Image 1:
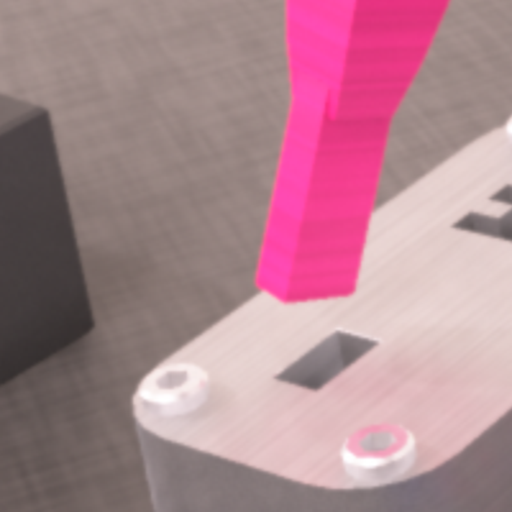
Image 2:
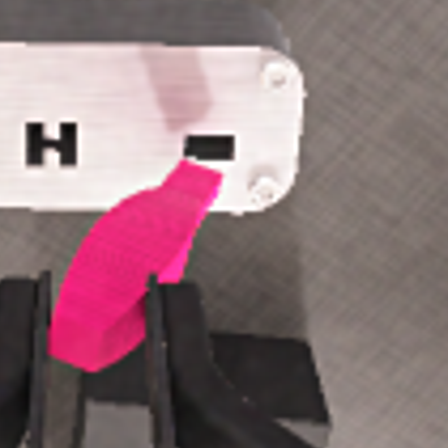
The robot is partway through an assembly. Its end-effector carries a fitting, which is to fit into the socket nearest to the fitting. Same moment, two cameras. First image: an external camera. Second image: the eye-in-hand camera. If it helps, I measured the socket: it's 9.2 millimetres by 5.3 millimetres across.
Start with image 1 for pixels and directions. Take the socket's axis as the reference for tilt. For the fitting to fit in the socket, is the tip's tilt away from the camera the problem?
No
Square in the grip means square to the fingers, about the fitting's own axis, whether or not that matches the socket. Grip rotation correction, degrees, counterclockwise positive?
+13°
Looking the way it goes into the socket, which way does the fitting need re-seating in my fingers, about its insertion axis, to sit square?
Counterclockwise
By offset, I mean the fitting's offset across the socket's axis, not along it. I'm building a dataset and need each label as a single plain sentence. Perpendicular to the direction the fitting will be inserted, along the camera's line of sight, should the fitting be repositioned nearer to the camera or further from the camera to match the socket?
It should be repositioned nearer to the camera.
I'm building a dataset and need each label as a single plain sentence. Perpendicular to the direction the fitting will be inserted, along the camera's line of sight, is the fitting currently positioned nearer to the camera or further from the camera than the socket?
It is positioned further from the camera.
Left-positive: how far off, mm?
0.9 mm
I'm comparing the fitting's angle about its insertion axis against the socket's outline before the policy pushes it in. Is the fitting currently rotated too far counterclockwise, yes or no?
No.
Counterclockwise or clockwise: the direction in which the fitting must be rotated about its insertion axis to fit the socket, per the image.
counterclockwise
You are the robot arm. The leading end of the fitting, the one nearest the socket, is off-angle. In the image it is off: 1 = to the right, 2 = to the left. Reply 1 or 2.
2
